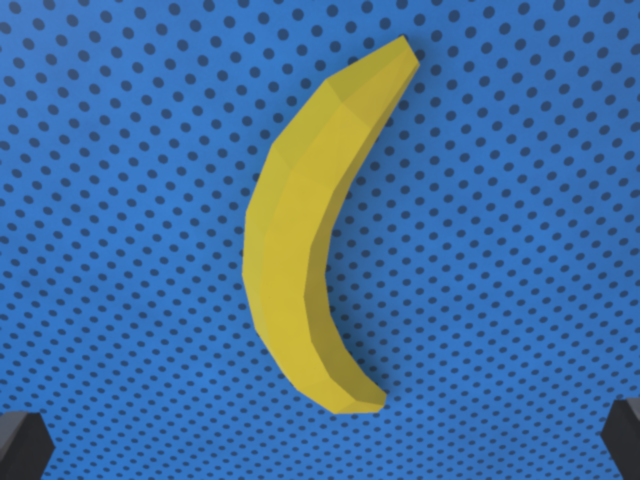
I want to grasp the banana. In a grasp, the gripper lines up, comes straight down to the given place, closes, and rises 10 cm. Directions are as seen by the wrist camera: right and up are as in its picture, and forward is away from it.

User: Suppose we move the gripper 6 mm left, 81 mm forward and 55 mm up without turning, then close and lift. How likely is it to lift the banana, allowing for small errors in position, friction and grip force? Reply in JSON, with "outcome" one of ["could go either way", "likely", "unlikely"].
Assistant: {"outcome": "unlikely"}

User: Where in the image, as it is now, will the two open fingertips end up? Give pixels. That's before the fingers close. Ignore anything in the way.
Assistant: (148, 187) and (463, 180)

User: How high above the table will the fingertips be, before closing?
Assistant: 21 mm

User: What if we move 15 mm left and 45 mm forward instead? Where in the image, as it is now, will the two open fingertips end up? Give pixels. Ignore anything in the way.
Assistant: (74, 372) and (465, 364)

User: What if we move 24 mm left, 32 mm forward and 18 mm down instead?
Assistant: (17, 457) and (444, 447)

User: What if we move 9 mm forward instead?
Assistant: (70, 414) and (583, 402)
